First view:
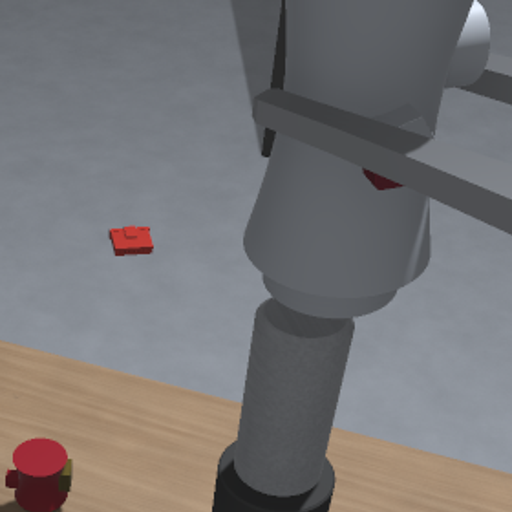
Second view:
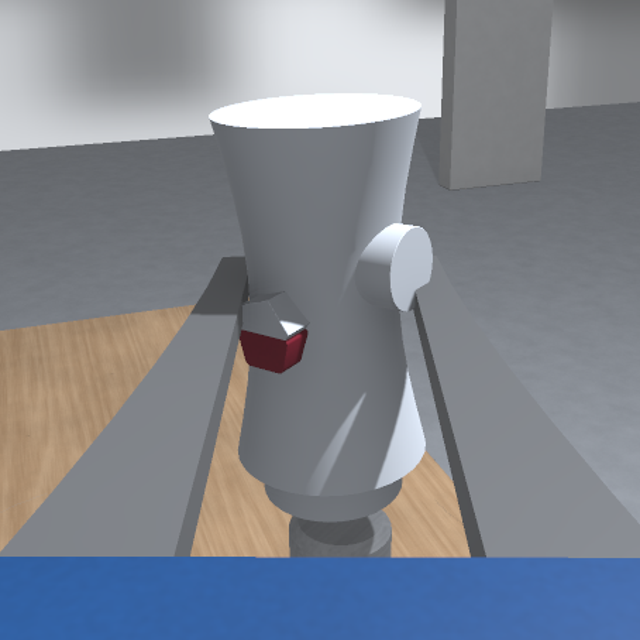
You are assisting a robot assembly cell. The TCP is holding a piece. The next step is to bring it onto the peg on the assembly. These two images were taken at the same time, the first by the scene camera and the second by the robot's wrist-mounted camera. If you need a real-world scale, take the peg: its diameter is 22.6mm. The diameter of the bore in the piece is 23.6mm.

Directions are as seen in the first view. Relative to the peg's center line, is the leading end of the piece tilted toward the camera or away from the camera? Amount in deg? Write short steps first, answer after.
If it were straight, the piece would be seen about 56° from end-on
It's seen about 55° from end-on
Its back end leans 56 - 55 = 1° toward the camera, so its leading end points away from the camera
Answer: 1° away

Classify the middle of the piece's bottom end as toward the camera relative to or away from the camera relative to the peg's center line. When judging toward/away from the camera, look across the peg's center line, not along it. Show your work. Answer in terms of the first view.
The first view: leading end at (329, 279), peg at (305, 313)
The second view: leading end at (333, 481), peg at (340, 518)
Let g be the gap along the axis, d the offset away from the first view's camera, and s the offset to the right in the first view
s ≈ 3.6 mm
In the first view it looks 8.1 mm out along the axis: 0.81 g + 0.58 d - 0.01 s = 8.1
In the second view it looks -1.4 mm across the axis (right is positive): 0.89 d + 0.46 s = -1.4
Solving: g = 12.5 mm, d = -3.4 mm
Answer: toward

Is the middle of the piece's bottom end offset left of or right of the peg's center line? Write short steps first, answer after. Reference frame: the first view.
Leading end at (329, 279), peg at (305, 313)
Gap along the axis ≈ 12.5 mm
Pushed straight on, it lands at (320, 324)
Its miss has a component of 16.2 px right
Scale that way ≈ 4.5 px/mm
Offset = 16.2 / 4.5 = 3.6 mm
Answer: right
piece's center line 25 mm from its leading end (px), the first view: (346, 178)
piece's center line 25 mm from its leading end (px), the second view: (327, 373)
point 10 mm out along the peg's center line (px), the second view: (340, 479)
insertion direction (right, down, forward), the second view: [0.02, 0.95, 0.32]
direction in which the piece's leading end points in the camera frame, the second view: [0.05, 0.95, 0.31]
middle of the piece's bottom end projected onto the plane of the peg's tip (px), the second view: (333, 532)

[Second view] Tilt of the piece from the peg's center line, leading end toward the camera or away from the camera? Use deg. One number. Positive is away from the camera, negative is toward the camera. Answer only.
0
